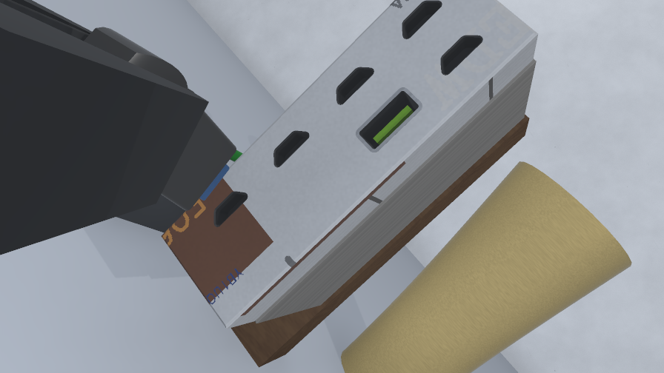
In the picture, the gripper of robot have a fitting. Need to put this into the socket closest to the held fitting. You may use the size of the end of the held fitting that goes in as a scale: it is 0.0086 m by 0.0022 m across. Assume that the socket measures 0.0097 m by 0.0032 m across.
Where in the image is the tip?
[213, 182]
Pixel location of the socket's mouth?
[228, 206]
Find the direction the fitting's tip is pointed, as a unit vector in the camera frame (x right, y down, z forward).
[0.20, 0.36, 0.91]
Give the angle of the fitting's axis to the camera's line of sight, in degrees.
33.5 deg
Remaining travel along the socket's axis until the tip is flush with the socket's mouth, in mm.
7.2 mm
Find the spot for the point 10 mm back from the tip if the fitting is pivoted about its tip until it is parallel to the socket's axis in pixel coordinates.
[185, 174]
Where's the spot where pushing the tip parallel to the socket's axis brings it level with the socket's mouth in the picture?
[231, 186]
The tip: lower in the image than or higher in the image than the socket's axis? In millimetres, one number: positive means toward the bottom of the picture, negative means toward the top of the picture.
-4.4
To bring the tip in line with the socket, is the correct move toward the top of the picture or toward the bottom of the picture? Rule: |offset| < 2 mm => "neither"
Down
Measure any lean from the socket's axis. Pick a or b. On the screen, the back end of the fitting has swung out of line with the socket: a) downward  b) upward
b
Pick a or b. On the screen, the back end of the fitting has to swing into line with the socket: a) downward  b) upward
a
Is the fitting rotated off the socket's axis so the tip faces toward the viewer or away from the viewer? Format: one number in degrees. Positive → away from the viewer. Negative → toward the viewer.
2.5
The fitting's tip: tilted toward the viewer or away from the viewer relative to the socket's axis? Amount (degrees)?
Away, 2.5 deg
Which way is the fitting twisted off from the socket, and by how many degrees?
Counterclockwise, 15.9°
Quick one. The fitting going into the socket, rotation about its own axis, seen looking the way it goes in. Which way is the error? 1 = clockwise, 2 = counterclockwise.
2
